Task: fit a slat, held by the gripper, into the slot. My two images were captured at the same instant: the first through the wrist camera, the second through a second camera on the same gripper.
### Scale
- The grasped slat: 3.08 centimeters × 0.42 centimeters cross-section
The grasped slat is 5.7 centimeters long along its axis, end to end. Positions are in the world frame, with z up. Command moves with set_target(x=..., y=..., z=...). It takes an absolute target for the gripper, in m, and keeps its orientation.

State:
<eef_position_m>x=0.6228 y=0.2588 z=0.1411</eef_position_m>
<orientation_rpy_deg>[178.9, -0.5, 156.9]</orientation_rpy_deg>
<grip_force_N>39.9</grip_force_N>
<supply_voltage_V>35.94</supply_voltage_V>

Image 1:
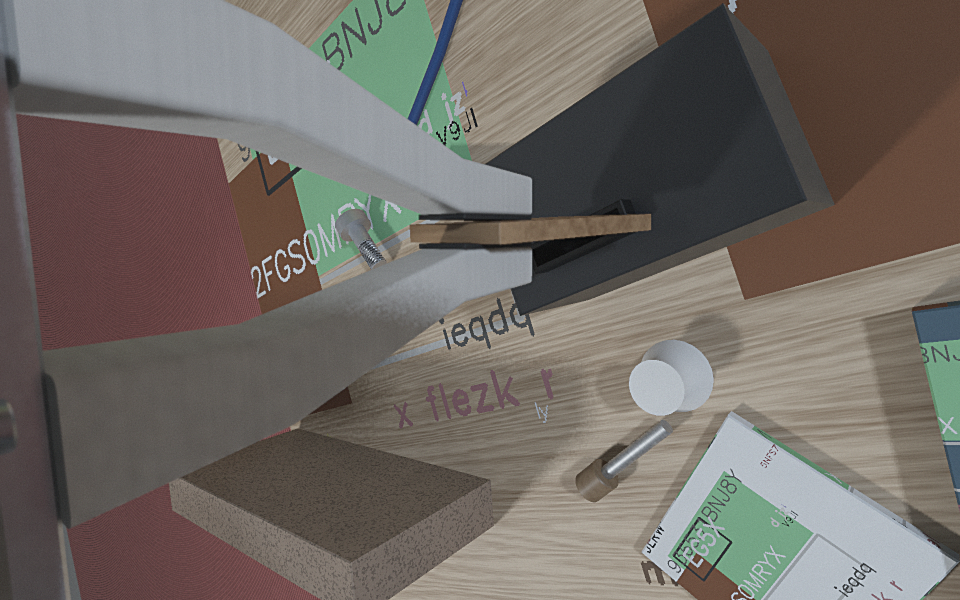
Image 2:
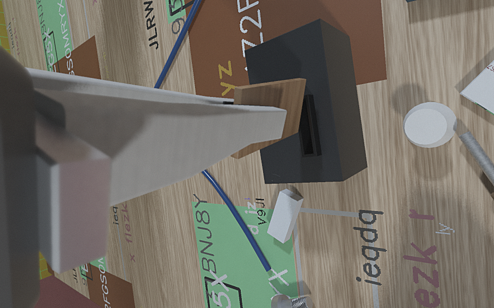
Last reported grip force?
39.9 N

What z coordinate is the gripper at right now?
0.1411

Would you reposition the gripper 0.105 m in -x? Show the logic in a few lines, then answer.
Now at x=0.6228 y=0.2588 z=0.1411
Move by x=-0.1050 y=0.0000 z=0.0000
x: 0.6228 - 0.1050 = 0.5178
y: 0.2588 + 0.0000 = 0.2588
z: 0.1411 + 0.0000 = 0.1411
Answer: set_target(x=0.5178, y=0.2588, z=0.1411)

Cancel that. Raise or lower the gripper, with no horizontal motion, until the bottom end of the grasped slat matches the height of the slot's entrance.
set_target(x=0.6228, y=0.2588, z=0.1372)
